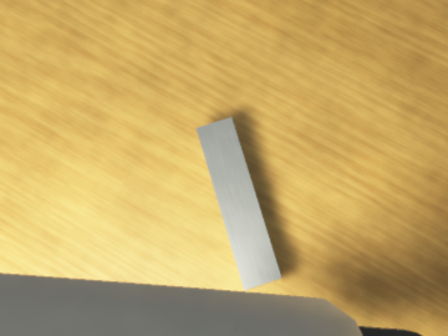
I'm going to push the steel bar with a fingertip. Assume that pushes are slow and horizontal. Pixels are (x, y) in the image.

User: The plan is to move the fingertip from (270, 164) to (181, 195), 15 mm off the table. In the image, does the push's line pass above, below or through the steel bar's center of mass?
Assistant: Above it

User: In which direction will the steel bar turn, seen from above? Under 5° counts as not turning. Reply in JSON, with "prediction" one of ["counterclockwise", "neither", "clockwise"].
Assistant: {"prediction": "counterclockwise"}
